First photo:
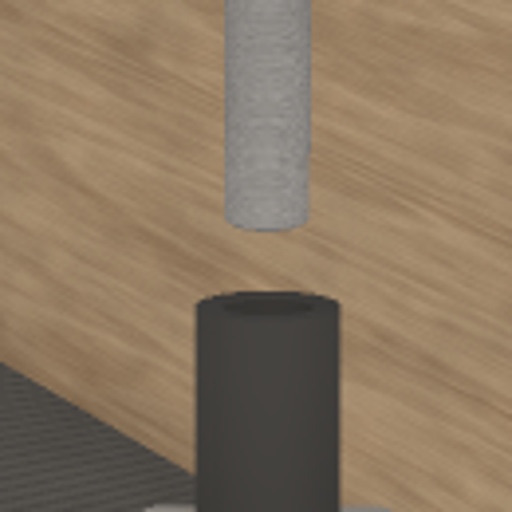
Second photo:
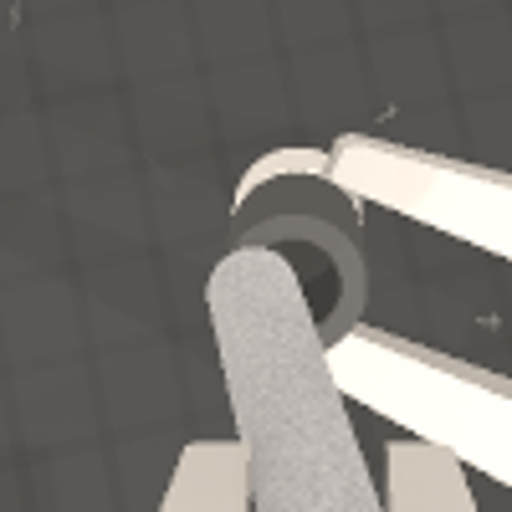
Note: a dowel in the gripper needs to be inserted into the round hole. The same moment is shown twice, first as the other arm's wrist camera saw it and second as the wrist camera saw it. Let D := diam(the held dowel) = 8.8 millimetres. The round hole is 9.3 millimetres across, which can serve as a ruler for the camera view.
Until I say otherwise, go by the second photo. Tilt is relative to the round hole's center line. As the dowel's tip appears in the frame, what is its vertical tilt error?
Tip tilted up
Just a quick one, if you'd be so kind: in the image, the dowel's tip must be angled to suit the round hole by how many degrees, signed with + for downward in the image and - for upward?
+2.8°
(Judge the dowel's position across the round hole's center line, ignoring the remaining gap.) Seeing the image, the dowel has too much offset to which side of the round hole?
The left
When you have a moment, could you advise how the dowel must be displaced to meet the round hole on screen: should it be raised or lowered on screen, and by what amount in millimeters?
Lowered, 1.7 mm
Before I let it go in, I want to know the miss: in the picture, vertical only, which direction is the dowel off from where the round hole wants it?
Up
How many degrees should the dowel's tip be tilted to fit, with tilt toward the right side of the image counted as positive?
7.0°
